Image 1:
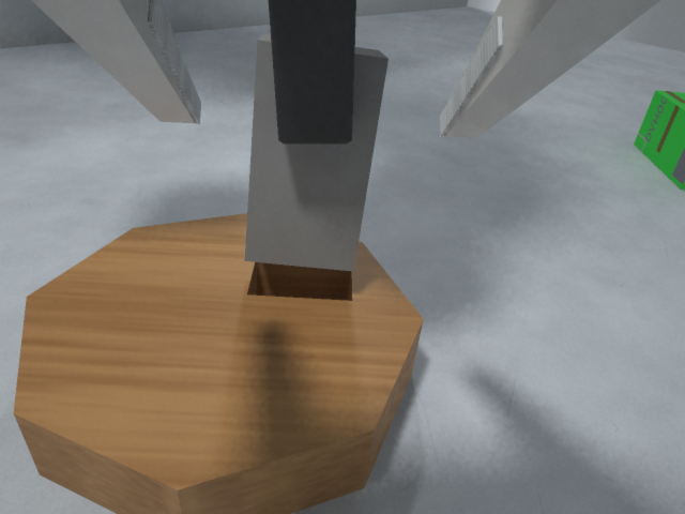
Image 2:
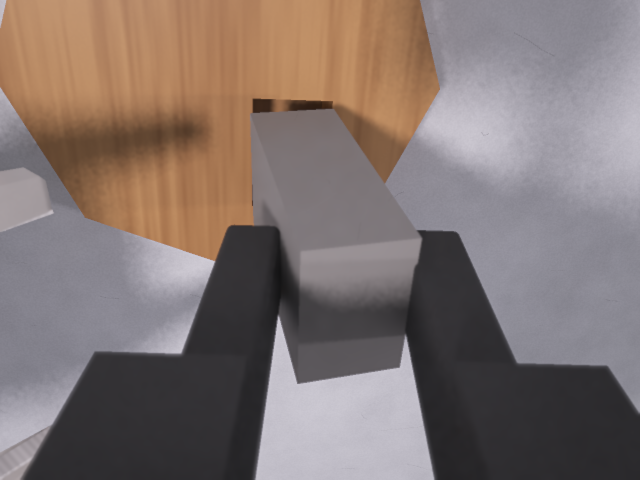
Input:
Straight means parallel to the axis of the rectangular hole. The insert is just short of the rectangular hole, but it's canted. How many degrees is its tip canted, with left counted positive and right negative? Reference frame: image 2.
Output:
+7°

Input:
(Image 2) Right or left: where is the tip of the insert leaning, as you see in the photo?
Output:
left

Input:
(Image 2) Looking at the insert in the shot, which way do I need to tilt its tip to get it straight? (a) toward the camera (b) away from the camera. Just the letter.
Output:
b

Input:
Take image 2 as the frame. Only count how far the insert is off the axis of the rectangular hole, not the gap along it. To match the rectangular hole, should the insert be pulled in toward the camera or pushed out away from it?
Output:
Pushed out

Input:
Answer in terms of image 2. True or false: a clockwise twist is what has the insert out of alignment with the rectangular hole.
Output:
False

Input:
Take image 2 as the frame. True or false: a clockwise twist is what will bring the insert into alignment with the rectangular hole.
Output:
True
